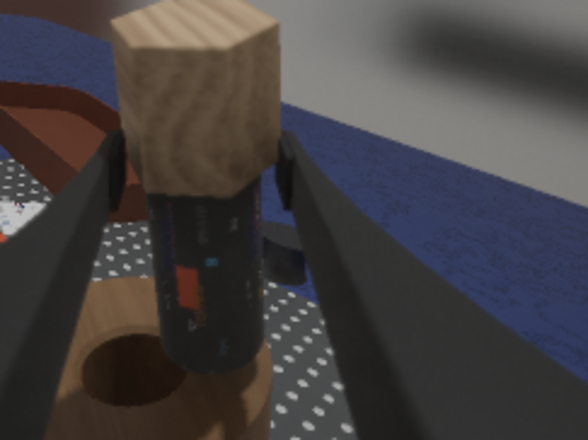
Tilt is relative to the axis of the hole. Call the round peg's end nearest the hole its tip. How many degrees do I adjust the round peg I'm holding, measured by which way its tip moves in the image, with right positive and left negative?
-4°

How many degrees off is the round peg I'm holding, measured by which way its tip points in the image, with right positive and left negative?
4°

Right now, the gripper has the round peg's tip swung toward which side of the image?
Right

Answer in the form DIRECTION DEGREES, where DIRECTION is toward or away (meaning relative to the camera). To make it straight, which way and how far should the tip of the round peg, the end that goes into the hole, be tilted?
toward 9

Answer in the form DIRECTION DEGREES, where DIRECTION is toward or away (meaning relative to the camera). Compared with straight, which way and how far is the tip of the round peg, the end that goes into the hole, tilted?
away 9

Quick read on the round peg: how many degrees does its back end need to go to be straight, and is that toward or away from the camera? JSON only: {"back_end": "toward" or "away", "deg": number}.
{"back_end": "away", "deg": 9}

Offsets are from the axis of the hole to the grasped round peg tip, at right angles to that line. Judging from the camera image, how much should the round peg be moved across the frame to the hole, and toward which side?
24 mm toward the left
